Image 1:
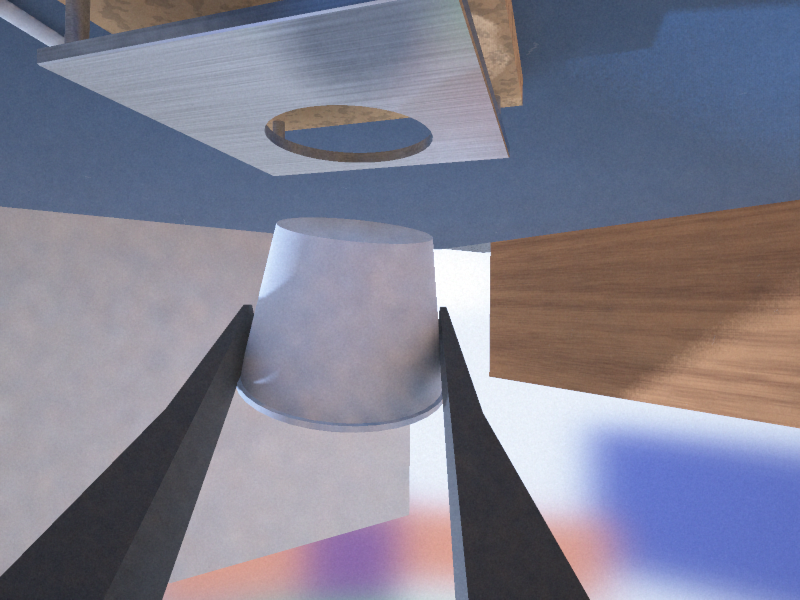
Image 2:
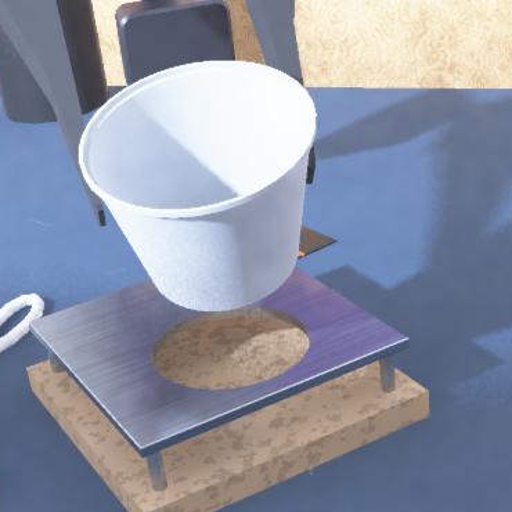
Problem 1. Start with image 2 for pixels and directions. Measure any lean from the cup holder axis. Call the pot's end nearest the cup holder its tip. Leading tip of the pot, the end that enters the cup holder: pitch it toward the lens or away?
Toward the lens

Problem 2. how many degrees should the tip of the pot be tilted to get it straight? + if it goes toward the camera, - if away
+17°

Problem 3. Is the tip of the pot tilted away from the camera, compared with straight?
Yes

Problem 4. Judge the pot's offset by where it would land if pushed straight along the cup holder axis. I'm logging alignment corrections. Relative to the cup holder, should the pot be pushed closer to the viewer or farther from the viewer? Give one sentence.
It should be pushed closer to the viewer.

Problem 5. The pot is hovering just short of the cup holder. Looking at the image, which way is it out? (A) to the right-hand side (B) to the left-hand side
A

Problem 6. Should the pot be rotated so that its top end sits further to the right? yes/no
yes

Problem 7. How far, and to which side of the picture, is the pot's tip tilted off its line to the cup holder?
3° to the right
